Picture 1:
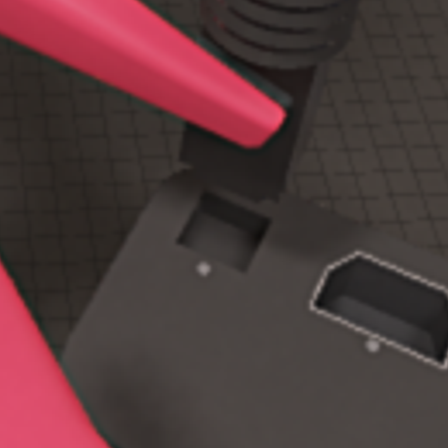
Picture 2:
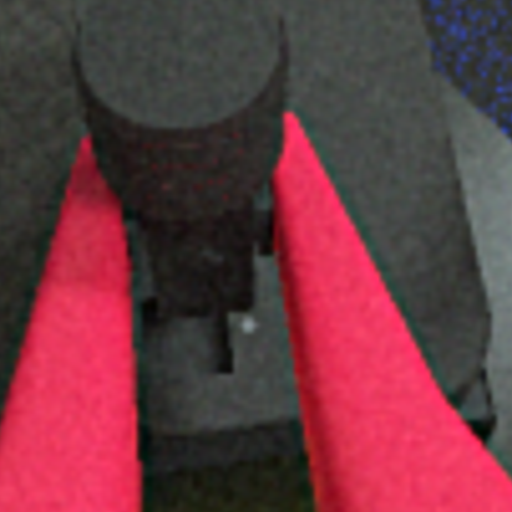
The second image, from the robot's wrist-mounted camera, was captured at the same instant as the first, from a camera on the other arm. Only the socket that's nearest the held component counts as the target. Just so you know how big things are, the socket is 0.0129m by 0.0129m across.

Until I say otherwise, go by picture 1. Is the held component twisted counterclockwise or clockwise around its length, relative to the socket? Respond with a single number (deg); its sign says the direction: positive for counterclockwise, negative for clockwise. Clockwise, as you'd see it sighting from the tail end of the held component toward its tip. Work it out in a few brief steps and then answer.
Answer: Across its tip, its midline runs from (220, 173) to (252, 186)
Matched to the socket, that would run from (220, 173) to (252, 186)
So it's rolled about 0°
Answer: 0
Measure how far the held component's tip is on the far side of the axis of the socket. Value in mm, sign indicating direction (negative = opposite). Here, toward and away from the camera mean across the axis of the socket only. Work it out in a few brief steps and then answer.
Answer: Picture 1: tip at (236, 179), socket at (224, 231)
Picture 2: tip at (204, 274), socket at (186, 335)
Let g be the gap along the axis, d the offset away from picture 1's camera, and s the offset to the right in picture 1
s ≈ 0.0 mm
In picture 1 it looks 8.6 mm out along the axis: 0.59 g + 0.81 d = 8.6
In picture 2 it looks 3.6 mm across the axis (right is positive): -0.99 d - 0.15 s = 3.6
Solving: g = 19.6 mm, d = -3.6 mm
Answer: -3.6
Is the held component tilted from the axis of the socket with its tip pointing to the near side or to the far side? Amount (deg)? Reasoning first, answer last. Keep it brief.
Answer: Tip at (236, 179)
30 mm back along its center line: (265, 57)
If it were straight, that would be at (265, 57)
The difference has a component of 0.0 px to the near side
At about 4.96 px/mm, that's 0.0 / 4.96 = 0.0 mm
Its tail end leans asin(0.0 / 30) = 0° that way
Answer: 0°
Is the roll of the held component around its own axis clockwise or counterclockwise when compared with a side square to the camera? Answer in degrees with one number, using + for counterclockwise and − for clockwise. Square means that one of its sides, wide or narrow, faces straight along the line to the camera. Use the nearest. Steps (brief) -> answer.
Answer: Across its tip, its midline runs from (220, 173) to (252, 186)
Square to the camera, that would run from (219, 175) to (253, 184)
So it's rolled about 12° clockwise
Answer: -12
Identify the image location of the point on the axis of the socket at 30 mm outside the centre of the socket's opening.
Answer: (249, 123)
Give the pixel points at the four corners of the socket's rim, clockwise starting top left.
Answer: (204, 190), (272, 219), (245, 273), (175, 242)
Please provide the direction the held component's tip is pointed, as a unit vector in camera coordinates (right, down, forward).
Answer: [0.02, 0.68, 0.74]
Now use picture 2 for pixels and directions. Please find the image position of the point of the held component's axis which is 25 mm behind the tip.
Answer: (195, 191)
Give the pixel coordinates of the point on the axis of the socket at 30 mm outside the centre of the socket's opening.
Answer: (173, 251)
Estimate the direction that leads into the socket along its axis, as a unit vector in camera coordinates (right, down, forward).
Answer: [-0.03, 0.56, 0.83]
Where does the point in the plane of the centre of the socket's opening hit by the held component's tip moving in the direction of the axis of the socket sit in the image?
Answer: (209, 327)
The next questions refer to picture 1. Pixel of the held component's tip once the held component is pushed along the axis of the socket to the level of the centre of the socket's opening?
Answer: (220, 247)
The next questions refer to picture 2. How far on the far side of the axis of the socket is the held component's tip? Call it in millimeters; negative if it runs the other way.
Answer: 0.7
